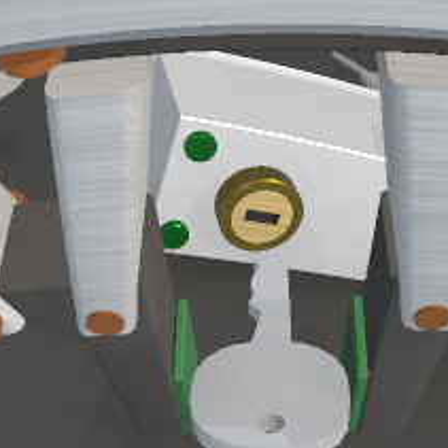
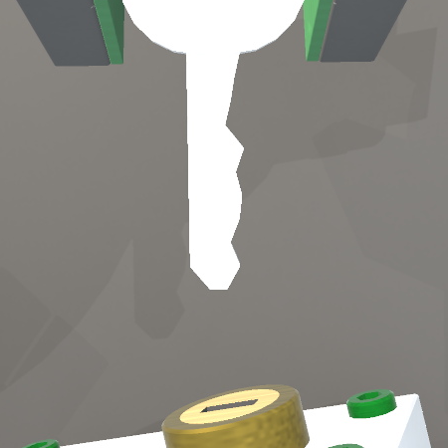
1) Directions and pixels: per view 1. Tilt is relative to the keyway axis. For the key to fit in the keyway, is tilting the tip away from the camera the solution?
No
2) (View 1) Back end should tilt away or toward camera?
away
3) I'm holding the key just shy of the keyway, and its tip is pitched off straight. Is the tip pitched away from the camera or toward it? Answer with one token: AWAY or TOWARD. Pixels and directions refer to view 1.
AWAY
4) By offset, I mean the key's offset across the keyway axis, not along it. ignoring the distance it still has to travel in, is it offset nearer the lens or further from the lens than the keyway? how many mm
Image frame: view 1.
nearer the lens, 1.3 mm
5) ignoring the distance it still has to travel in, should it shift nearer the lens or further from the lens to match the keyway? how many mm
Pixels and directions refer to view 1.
further from the lens, 1.3 mm
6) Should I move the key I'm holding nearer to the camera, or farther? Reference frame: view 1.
I should move it farther.
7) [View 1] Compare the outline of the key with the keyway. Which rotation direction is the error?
Counterclockwise
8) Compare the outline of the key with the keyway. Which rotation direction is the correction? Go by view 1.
Clockwise
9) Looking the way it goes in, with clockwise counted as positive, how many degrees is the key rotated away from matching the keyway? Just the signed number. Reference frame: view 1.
-19
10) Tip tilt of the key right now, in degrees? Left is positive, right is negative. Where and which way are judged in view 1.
-10°
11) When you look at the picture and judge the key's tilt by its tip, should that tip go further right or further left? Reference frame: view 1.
The tip should go further left.
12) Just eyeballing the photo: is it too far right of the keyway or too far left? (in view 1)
It's too far left.
